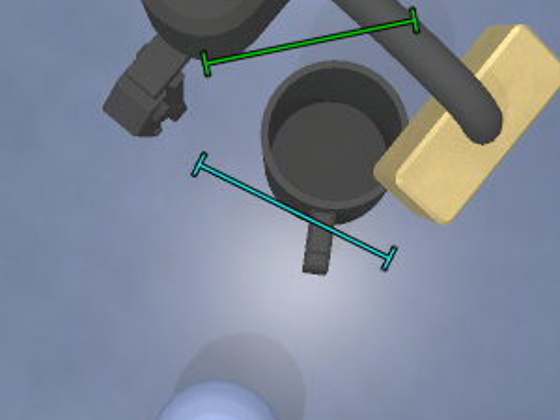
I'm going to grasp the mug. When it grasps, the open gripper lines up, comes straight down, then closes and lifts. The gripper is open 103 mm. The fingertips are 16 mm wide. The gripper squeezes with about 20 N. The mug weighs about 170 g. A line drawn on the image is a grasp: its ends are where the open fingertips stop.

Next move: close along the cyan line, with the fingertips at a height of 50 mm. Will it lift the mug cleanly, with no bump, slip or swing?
Yes
